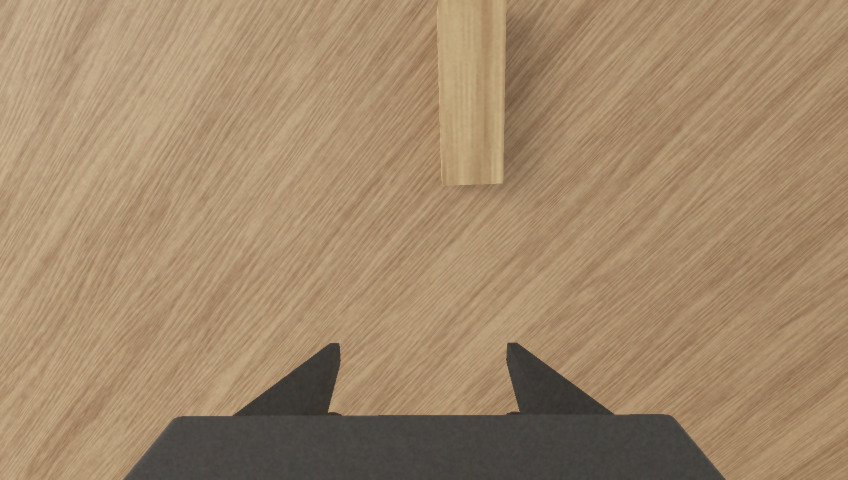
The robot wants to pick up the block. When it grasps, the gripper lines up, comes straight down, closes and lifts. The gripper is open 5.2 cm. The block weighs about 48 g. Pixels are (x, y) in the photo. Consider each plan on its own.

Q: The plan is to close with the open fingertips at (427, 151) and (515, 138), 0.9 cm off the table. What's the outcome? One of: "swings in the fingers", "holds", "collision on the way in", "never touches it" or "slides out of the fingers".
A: holds

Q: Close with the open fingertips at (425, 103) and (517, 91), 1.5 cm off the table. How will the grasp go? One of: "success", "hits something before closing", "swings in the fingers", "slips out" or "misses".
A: success

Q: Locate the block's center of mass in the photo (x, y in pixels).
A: (470, 98)

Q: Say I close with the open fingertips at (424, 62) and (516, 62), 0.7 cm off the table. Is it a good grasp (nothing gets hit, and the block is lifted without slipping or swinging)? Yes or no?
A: Yes

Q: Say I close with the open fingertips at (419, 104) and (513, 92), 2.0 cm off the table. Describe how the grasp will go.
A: It's held firmly, and lifts cleanly.

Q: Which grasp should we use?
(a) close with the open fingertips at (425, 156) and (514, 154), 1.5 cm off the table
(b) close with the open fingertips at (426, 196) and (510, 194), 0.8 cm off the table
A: (a)

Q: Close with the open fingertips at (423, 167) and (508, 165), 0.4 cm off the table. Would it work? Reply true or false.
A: true
